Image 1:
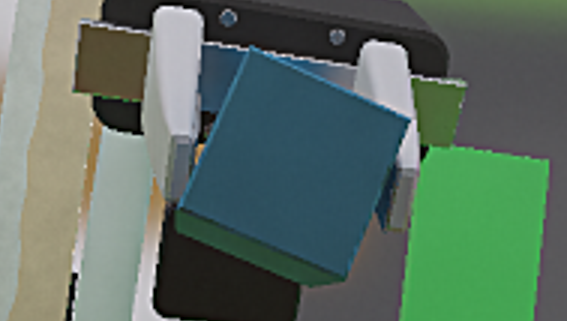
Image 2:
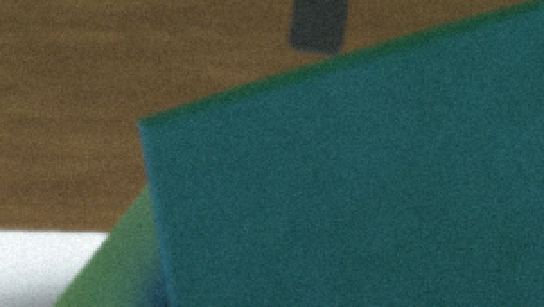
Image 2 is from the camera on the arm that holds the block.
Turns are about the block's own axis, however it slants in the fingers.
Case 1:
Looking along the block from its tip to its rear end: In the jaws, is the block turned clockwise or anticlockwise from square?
Clockwise
